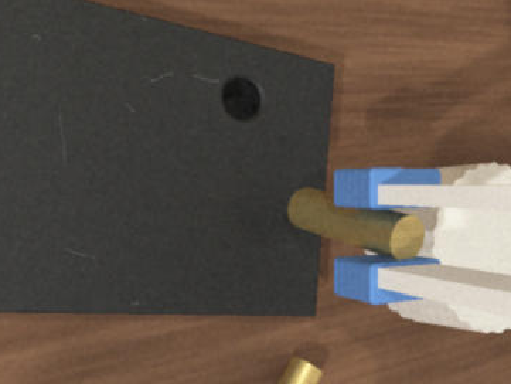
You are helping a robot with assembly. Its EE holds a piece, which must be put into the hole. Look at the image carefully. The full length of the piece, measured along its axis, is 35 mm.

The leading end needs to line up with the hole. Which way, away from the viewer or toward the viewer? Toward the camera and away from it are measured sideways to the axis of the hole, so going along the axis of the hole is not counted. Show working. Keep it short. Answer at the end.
Leading end at (304, 207), hole at (243, 98)
Gap along the axis ≈ 9.7 mm
Pushed straight in, it lands at (284, 208)
Its miss has a component of 20.0 px away from the viewer
Scale that way ≈ 3.69 px/mm
Offset = 20.0 / 3.69 = 5.4 mm
=> toward
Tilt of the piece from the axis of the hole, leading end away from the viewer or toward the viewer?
toward
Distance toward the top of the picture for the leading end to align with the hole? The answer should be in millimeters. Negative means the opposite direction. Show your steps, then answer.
Leading end at (304, 207), hole at (243, 98)
Gap along the axis ≈ 9.7 mm
Pushed straight in, it lands at (284, 208)
Its miss has a component of 115.8 px toward the bottom of the picture
Scale that way ≈ 4.13 px/mm
Offset = 115.8 / 4.13 = 28.0 mm
=> 28.0
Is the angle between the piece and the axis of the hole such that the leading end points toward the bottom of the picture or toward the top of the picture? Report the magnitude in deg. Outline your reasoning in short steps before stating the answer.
Leading end at (304, 207)
30 mm back along its center line: (391, 233)
If it were straight, that would be at (380, 204)
The difference has a component of 31.9 px toward the bottom of the picture
At about 4.88 px/mm, that's 31.9 / 4.88 = 6.5 mm
Its rear end leans asin(6.5 / 30) = 13° that way, so its leading end points toward the top of the picture
=> 13 degrees up
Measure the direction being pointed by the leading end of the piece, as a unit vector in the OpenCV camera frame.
[-0.67, -0.15, 0.72]
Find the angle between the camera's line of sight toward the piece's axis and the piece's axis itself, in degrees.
38
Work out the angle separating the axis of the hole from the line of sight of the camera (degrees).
27
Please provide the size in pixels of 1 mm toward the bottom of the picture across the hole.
4.2
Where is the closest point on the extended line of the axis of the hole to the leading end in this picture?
(262, 92)
